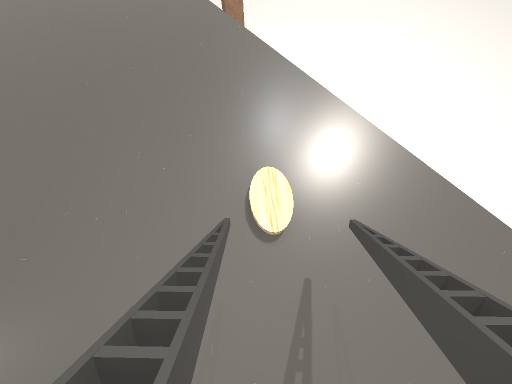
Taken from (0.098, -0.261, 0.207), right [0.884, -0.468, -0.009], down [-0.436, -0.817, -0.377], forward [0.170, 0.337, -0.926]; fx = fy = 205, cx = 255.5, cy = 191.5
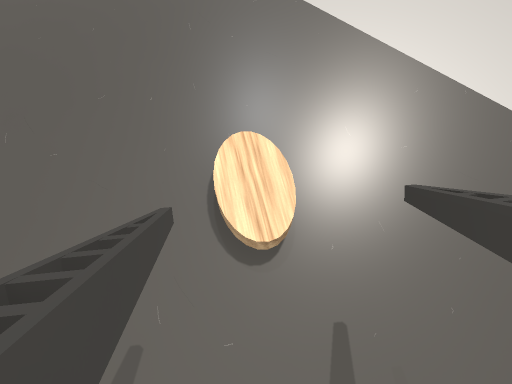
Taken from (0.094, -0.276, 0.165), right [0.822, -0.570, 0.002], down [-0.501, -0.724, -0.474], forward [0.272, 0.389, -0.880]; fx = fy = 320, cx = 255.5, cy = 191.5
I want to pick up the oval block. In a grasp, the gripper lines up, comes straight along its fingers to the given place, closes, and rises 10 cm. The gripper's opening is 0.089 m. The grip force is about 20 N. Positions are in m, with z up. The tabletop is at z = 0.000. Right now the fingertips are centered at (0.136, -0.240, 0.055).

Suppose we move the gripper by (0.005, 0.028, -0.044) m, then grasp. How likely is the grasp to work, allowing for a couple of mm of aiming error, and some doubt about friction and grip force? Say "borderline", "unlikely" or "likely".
borderline

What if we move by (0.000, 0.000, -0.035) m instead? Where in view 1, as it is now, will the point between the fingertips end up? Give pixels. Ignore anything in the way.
(284, 231)

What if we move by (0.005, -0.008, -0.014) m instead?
(297, 232)
